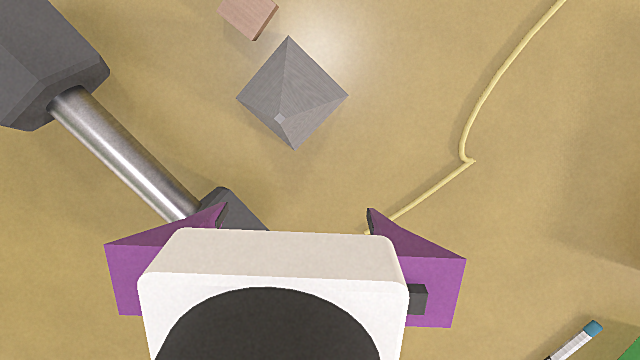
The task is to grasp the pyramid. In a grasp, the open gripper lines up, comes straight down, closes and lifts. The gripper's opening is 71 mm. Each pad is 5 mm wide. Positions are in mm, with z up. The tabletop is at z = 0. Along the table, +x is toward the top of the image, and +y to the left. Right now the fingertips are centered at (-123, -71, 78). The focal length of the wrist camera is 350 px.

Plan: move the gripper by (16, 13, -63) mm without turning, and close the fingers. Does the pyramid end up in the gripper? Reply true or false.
false

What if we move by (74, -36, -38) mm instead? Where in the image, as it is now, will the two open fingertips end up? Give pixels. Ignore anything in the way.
(299, 50) and (431, 56)

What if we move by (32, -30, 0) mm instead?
(285, 146) and (433, 152)

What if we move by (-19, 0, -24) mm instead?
(241, 216) and (360, 221)

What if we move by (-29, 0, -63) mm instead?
(255, 203) and (354, 207)

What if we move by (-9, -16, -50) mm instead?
(273, 184) and (381, 189)

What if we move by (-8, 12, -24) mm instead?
(220, 200) and (341, 205)

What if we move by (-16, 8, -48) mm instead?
(237, 195) and (345, 200)

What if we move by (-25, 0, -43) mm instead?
(248, 210) and (357, 215)
